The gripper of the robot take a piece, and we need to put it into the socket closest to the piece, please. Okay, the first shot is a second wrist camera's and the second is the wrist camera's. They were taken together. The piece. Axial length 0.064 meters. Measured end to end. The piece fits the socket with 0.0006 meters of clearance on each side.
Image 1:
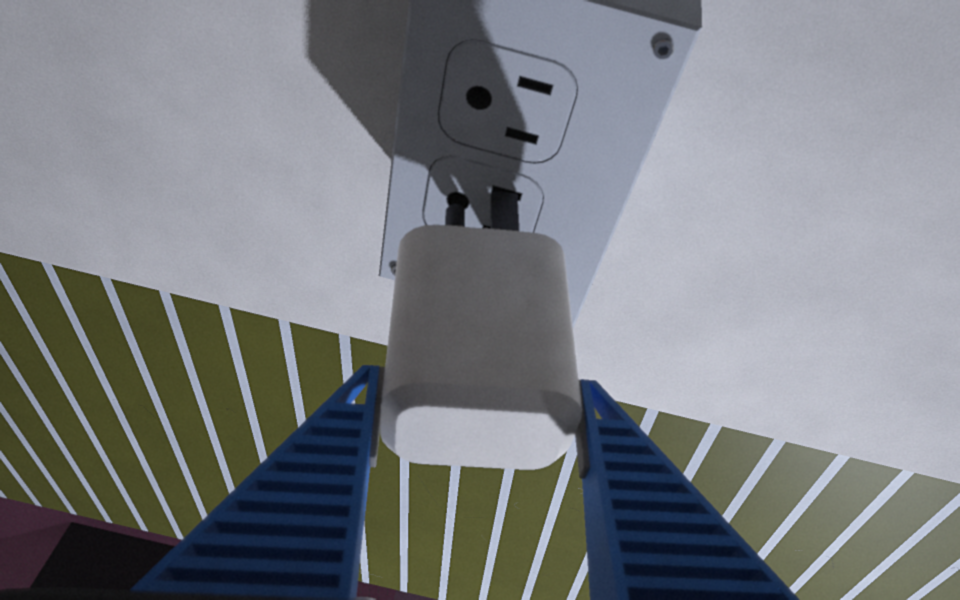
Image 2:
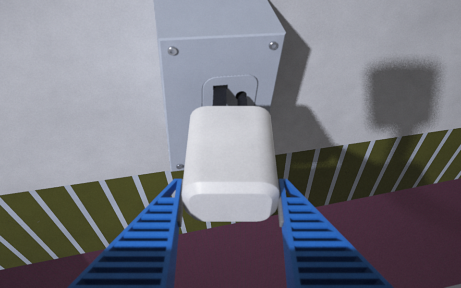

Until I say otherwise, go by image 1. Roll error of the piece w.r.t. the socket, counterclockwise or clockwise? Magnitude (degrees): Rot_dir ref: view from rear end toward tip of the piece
counterclockwise, 3.9 deg
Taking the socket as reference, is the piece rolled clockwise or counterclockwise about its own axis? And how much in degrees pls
counterclockwise, 3.9 deg
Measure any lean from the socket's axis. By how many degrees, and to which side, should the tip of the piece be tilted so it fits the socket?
11.5° to the right
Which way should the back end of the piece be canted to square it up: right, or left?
It should be canted left.
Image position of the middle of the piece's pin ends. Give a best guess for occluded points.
[479, 212]
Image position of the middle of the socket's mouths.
[481, 207]
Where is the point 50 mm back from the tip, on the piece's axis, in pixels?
[479, 379]
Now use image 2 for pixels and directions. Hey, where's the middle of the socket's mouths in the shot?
[229, 96]
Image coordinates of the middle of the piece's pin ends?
[230, 98]
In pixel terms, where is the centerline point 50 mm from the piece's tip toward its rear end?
[230, 179]
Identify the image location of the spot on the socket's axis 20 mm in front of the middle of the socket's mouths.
[238, 124]
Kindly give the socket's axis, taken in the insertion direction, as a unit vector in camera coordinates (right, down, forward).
[-0.20, -0.73, 0.65]
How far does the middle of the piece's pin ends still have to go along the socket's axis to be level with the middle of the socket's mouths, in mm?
2 mm
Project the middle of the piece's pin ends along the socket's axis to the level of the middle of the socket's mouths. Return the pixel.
[229, 96]
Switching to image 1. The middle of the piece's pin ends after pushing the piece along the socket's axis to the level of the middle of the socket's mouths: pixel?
[480, 207]
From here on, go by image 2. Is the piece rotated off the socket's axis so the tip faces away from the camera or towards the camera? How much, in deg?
away, 3.3 deg
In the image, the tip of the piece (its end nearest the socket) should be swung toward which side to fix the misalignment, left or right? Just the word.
left
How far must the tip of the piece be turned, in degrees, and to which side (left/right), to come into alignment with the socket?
11.0 degrees, left
